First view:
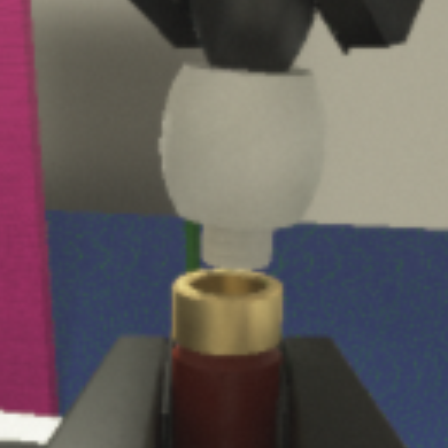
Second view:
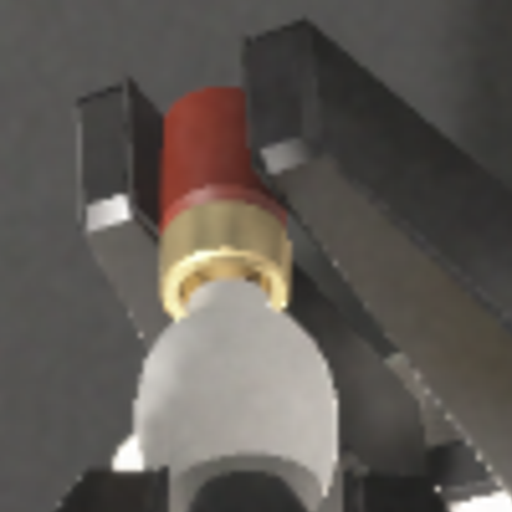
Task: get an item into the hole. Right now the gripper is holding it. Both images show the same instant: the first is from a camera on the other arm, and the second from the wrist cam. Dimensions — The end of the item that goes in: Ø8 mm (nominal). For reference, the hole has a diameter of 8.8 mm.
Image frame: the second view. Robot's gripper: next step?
Tilt the item's back end 2.6 degrees to the left, pivoting on its leading end. Move the item 1.5 mm further from the camera. Then guide it straight in.
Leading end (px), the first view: (235, 260)
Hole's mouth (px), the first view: (228, 282)
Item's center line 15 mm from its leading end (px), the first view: (244, 128)
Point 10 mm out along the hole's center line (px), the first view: (230, 195)
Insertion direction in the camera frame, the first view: [-0.03, 0.95, 0.30]
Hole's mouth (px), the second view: (225, 295)
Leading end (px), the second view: (228, 304)
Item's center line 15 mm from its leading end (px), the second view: (238, 435)
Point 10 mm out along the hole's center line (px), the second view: (227, 379)
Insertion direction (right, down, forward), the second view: [-0.03, -0.84, 0.55]
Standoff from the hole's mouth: 2.3 mm
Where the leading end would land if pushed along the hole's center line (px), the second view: (227, 285)
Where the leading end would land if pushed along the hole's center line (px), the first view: (235, 280)
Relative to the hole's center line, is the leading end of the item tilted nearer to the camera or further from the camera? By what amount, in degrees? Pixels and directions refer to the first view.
1.1 degrees further
